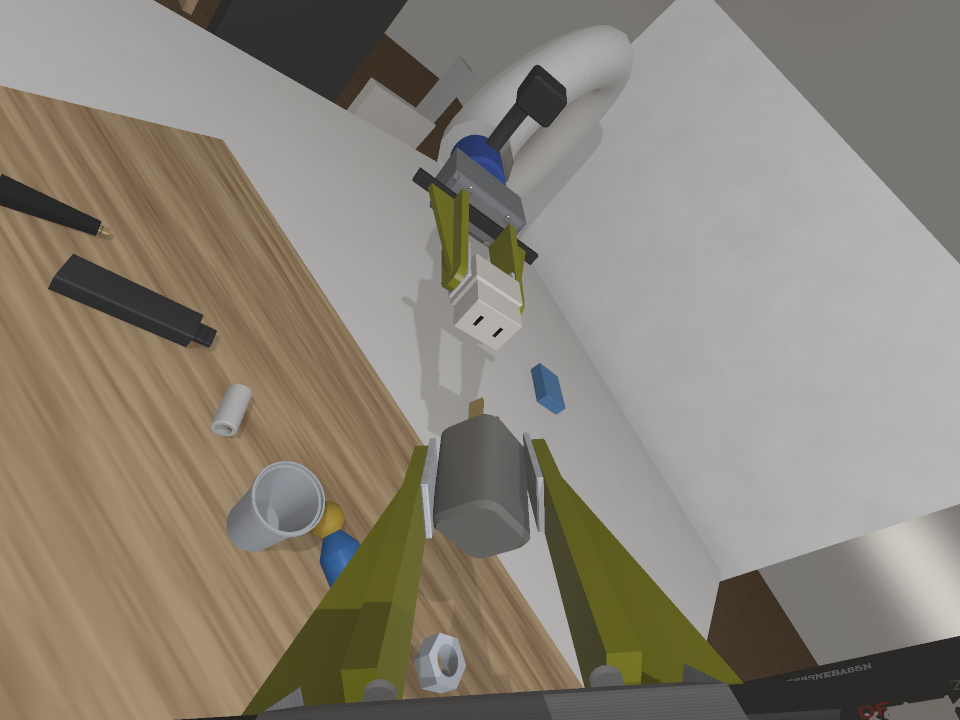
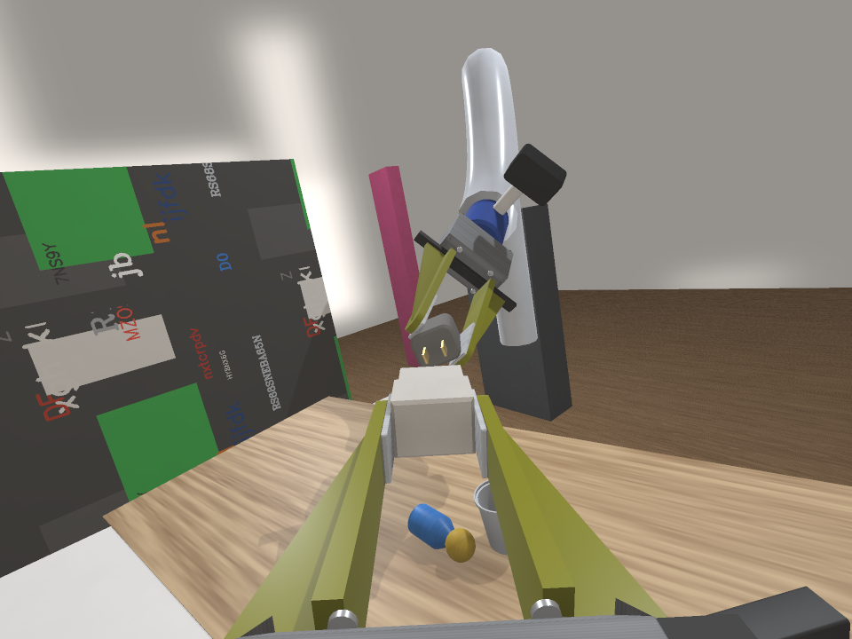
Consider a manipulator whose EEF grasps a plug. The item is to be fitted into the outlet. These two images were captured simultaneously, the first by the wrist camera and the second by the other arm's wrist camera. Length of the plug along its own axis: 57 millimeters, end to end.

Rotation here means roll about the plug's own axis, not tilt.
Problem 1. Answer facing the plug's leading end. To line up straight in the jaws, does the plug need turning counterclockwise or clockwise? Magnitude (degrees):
Counterclockwise, 30°
